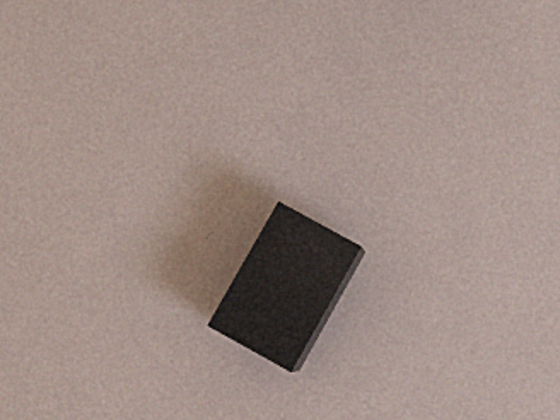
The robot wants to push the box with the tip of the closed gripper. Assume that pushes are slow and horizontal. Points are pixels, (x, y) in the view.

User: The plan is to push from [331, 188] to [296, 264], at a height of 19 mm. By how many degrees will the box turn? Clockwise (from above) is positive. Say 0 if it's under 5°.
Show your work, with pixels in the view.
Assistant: In the view, it goes mostly down.
The center of mass is at [289, 287].
The push's line passes through the center of mass.
Pushing down, through the center of mass, slides it with almost no turn.
Answer: 0
